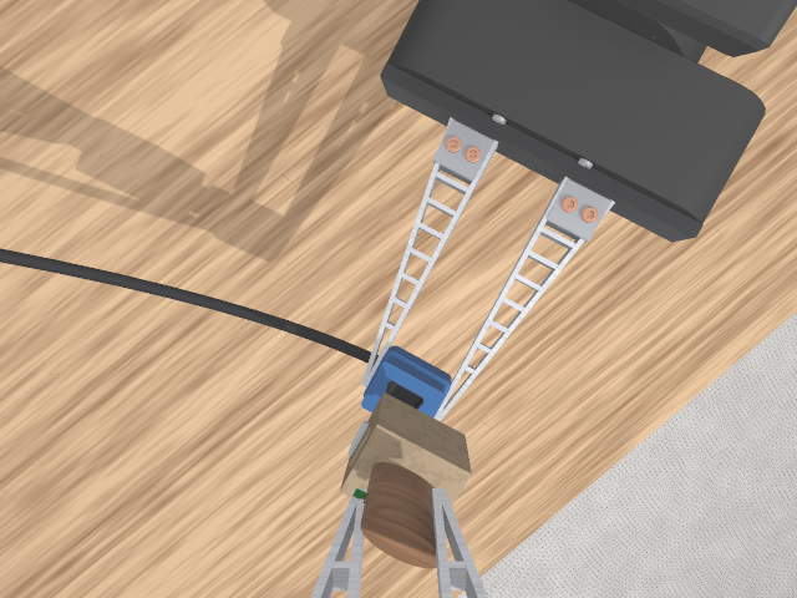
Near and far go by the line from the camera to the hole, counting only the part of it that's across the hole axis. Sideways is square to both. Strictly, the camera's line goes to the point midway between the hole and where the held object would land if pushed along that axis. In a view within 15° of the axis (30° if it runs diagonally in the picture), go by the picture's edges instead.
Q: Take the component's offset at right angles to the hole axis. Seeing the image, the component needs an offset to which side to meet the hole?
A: The left
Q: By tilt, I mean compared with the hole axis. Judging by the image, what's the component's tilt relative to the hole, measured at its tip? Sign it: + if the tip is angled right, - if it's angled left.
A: -6°
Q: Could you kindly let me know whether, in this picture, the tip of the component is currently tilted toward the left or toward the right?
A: The tip is tilted toward the left.
